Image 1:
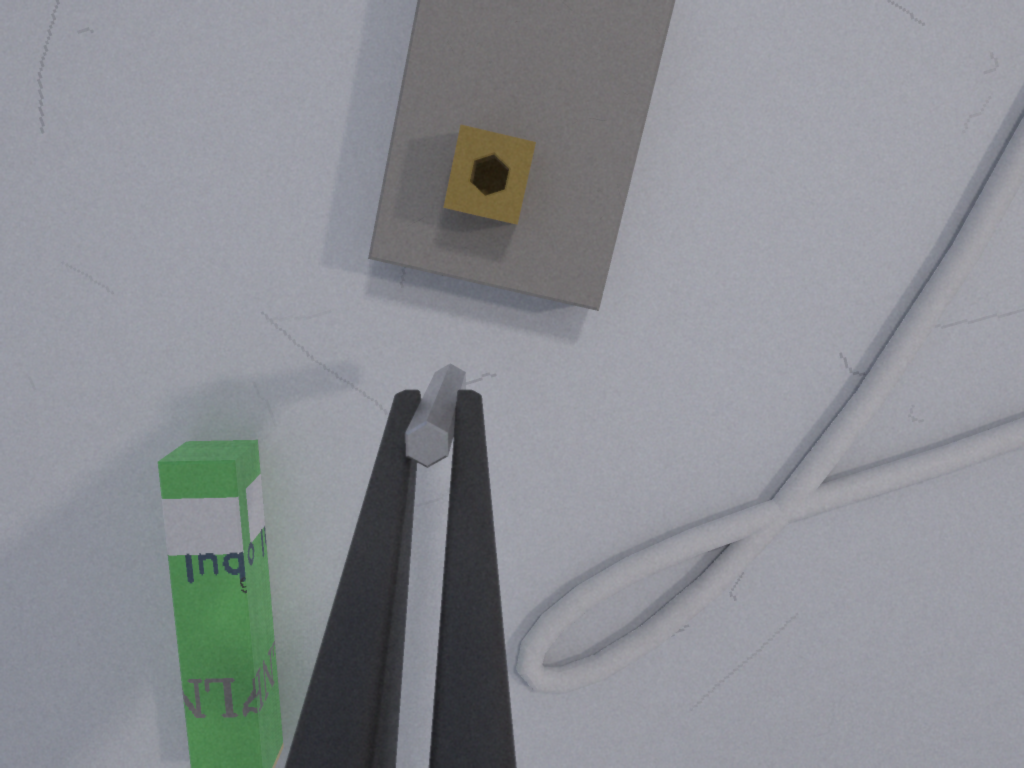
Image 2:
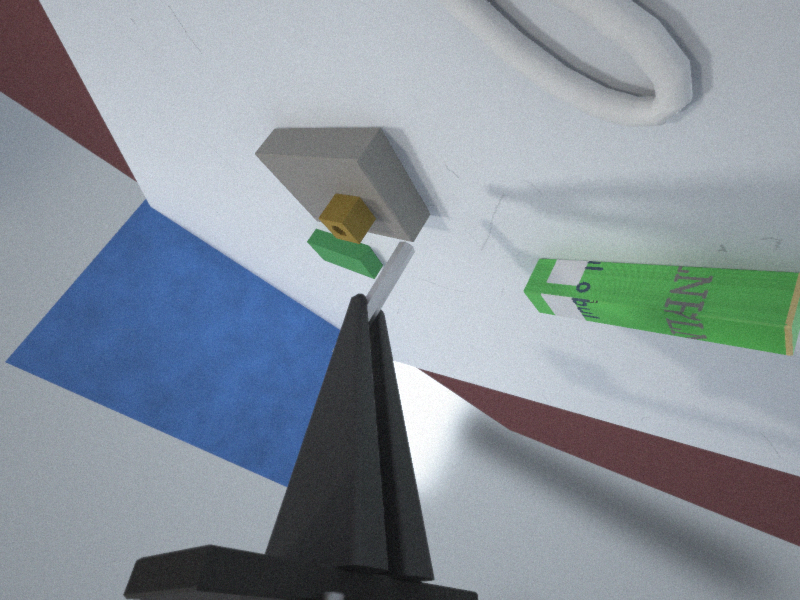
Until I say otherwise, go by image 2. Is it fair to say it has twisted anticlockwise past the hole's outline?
Yes

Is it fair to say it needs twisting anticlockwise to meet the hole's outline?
No

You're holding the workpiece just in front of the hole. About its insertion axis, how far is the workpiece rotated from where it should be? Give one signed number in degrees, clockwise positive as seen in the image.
-13°

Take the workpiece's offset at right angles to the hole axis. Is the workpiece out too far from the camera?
No

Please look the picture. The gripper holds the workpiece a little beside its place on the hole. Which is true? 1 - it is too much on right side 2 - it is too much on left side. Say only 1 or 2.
1
